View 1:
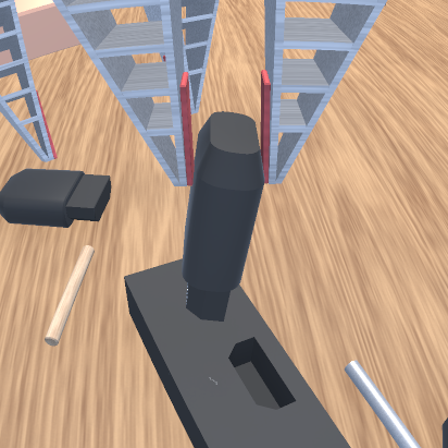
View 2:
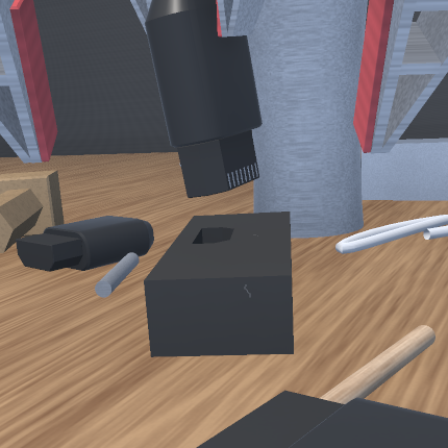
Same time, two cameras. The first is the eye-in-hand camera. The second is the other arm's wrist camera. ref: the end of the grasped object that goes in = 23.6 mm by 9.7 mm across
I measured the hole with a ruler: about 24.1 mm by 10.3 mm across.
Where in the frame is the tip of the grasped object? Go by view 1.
(204, 289)
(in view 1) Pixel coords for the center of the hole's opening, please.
(258, 374)
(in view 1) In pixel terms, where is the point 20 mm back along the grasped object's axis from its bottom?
(215, 229)
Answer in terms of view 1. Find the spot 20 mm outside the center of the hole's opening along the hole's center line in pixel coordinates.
(266, 328)
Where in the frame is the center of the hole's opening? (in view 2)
(214, 234)
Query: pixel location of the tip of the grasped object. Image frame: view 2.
(228, 186)
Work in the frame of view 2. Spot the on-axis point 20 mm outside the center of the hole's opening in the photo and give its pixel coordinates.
(210, 164)
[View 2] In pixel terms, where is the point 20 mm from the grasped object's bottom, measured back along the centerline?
(212, 105)
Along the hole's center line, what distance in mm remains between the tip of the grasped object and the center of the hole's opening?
16 mm
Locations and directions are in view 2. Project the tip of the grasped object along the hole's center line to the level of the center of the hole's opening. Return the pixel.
(231, 249)
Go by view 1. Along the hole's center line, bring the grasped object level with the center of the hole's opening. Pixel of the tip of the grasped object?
(204, 327)
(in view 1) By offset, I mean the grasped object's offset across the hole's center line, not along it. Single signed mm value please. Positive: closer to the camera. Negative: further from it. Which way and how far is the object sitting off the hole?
-15
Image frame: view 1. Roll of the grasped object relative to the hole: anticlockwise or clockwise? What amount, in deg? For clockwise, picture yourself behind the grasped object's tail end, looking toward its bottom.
25° clockwise
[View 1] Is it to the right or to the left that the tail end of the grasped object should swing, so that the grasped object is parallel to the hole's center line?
left
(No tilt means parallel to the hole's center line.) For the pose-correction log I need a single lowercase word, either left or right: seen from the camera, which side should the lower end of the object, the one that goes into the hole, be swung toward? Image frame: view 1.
right
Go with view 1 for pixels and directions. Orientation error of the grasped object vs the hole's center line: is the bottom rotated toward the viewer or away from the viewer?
toward
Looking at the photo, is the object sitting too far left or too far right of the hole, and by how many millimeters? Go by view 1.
Too far left, 16 mm
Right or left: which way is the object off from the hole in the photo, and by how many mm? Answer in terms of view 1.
Left, 16 mm
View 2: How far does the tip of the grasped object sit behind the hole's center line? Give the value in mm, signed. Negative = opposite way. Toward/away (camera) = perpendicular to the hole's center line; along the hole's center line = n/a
-22
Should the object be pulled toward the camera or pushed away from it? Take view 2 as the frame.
pushed
